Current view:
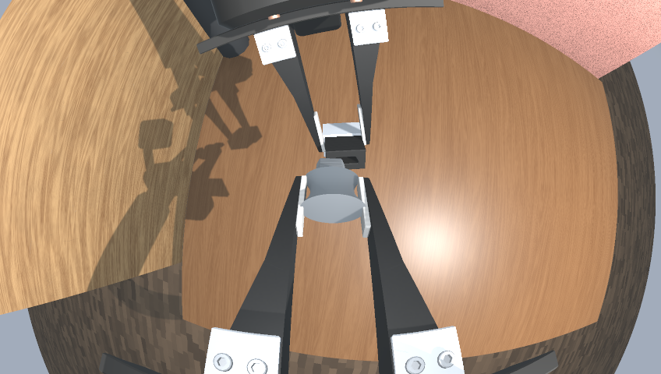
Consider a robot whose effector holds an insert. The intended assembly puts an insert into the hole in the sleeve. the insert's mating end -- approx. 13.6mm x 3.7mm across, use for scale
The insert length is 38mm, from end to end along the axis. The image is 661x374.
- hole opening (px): (345, 160)
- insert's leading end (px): (330, 161)
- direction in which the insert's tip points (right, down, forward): [-0.03, -0.52, 0.85]
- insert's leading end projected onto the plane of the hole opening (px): (329, 143)
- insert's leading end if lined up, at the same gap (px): (348, 180)
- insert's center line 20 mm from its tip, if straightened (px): (331, 186)
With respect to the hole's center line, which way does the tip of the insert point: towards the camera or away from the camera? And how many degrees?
6° away
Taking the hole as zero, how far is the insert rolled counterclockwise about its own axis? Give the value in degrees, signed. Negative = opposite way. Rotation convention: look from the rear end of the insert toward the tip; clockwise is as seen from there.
-5
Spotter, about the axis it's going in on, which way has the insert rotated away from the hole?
Clockwise
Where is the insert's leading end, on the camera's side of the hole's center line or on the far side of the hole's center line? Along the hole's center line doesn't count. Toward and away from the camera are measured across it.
camera's side
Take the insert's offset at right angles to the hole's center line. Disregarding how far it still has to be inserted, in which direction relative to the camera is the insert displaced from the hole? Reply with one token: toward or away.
toward
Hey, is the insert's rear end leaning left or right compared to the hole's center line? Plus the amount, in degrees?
1° right
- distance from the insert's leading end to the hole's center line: 14.7 mm
